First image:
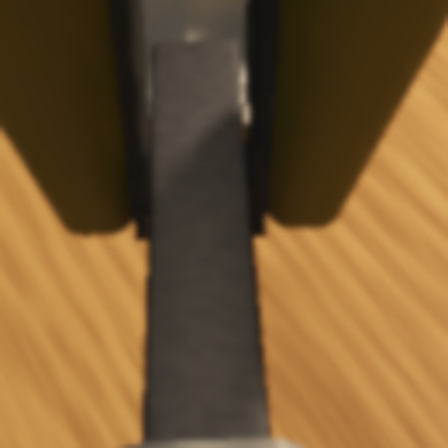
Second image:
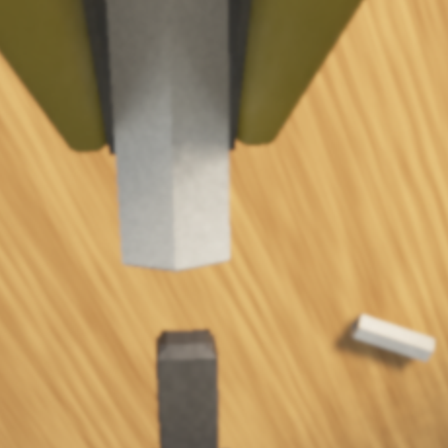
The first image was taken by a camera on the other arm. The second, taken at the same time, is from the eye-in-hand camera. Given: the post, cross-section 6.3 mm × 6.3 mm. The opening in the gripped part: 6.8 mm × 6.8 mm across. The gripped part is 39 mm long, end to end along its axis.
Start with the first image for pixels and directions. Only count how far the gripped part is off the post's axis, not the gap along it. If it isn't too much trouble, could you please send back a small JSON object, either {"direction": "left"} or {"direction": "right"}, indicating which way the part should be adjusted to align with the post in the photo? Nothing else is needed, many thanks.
{"direction": "right"}

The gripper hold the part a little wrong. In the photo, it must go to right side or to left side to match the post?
Right side

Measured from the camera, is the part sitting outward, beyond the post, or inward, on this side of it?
Outward

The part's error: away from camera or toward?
Away from the camera.
